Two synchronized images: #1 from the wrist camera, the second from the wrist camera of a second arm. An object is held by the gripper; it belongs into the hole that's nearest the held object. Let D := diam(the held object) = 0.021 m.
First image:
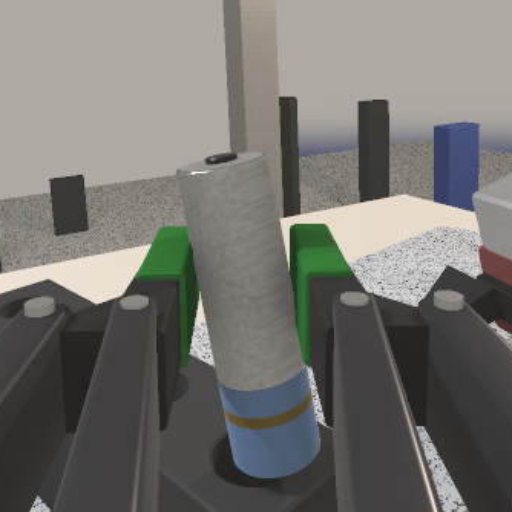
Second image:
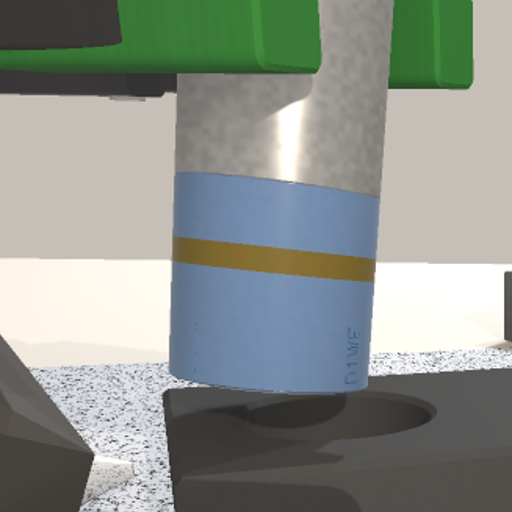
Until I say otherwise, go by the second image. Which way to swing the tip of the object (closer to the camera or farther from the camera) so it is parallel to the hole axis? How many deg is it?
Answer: farther, 5°
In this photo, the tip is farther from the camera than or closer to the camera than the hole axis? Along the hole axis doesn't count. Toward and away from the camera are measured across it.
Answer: closer
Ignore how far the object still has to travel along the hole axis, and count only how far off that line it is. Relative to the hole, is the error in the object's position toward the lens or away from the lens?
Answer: Toward the lens
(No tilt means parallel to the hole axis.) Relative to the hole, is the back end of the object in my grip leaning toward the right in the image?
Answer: Yes
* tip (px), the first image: (276,448)
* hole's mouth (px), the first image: (256,452)
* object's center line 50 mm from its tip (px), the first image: (238,246)
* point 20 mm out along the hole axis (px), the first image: (252,377)
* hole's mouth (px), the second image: (334,412)
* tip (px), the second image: (270,381)
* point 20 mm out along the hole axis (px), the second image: (325,236)
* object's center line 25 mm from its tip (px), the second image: (282,148)
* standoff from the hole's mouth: 0.004 m
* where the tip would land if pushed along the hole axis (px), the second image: (273,418)
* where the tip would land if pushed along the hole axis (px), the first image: (277,464)
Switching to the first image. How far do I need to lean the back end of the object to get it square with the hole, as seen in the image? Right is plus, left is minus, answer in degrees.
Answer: 8°
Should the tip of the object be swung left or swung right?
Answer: It should be swung left.
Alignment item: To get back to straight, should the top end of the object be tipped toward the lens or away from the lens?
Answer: The top end should be tipped 2° toward the lens.
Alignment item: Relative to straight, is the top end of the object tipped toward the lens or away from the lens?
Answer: The top end is tipped 2° away from the lens.
